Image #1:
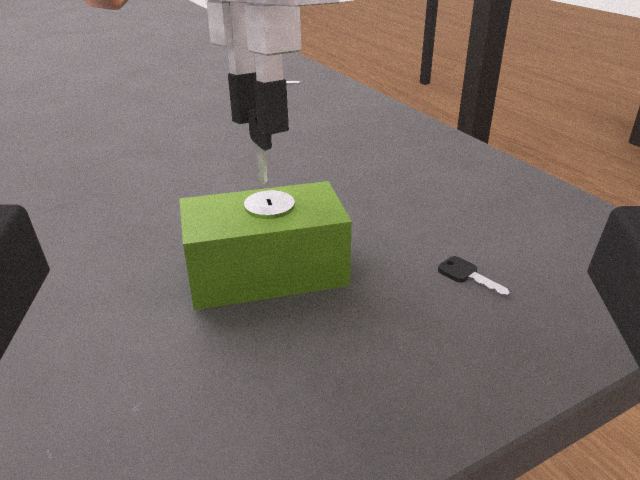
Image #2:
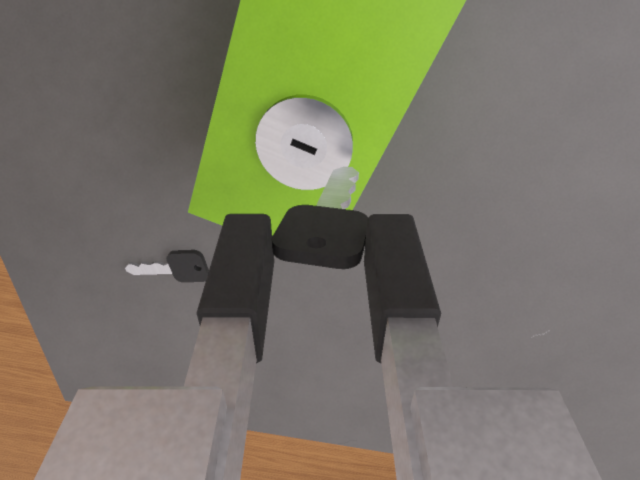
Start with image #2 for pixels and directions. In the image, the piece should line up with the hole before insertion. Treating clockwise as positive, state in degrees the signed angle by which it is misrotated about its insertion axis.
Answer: -22°
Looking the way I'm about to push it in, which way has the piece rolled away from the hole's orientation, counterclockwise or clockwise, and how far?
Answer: Counterclockwise, 22°.
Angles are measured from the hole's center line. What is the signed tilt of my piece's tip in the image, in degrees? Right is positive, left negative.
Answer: 7°
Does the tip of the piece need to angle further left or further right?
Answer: Further left
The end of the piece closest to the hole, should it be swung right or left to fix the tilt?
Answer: It should be swung left.
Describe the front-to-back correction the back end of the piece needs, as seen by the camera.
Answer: Leaning away from the camera
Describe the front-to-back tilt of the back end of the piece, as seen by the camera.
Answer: Leaning toward the camera
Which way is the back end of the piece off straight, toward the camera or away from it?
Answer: Toward the camera, by 2°.
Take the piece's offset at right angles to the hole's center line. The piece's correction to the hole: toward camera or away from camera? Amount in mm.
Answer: Toward camera, 1 mm.
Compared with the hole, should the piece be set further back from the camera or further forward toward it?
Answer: Further forward
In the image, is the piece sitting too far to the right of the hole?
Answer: Yes
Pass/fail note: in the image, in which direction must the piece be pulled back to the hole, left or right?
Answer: Left
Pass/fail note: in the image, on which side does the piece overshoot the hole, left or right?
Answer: Right
